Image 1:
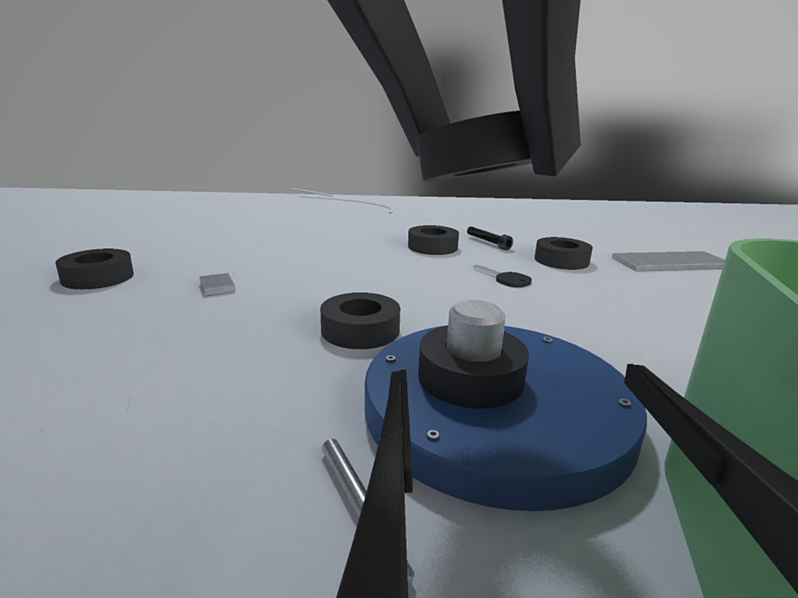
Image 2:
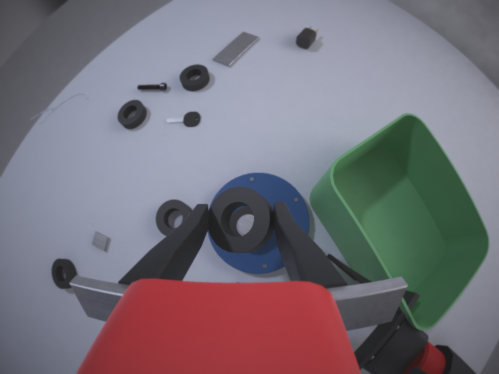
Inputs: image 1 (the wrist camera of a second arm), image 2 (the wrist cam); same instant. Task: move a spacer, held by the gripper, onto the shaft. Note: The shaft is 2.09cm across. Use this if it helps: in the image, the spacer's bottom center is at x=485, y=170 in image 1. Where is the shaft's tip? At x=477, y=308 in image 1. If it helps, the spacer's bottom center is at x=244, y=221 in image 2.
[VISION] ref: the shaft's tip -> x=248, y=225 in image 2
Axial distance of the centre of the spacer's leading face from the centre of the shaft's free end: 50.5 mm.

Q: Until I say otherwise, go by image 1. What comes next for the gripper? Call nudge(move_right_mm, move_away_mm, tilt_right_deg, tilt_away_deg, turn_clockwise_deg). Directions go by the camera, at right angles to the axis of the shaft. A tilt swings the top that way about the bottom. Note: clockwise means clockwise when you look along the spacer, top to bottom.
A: nudge(2.0, 2.2, 13, -10, 0)
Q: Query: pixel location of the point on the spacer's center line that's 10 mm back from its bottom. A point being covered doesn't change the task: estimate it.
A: x=481, y=138
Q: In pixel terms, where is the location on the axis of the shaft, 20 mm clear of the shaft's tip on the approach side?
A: x=482, y=257
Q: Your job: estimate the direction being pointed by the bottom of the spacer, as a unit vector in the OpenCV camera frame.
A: [0.17, 0.97, 0.17]
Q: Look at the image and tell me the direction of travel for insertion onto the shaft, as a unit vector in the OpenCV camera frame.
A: [-0.03, 0.92, 0.38]
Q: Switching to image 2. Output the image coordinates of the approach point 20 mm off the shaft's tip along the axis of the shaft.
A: x=247, y=223
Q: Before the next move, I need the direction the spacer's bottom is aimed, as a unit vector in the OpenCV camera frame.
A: [0.33, 0.26, 0.91]
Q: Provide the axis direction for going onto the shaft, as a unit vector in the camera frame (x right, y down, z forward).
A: [0.04, 0.27, 0.96]
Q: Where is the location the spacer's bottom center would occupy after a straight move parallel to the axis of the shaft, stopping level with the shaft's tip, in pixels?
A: x=247, y=229
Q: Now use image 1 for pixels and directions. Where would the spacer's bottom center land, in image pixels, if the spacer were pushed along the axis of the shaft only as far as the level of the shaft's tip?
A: x=471, y=310
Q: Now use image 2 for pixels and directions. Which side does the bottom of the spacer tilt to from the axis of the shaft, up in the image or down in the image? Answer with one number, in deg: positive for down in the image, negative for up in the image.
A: 0
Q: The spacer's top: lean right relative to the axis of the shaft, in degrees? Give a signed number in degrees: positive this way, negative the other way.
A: -17
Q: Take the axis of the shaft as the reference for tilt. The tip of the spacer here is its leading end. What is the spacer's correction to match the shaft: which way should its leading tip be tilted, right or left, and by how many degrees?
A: Left, 17 degrees
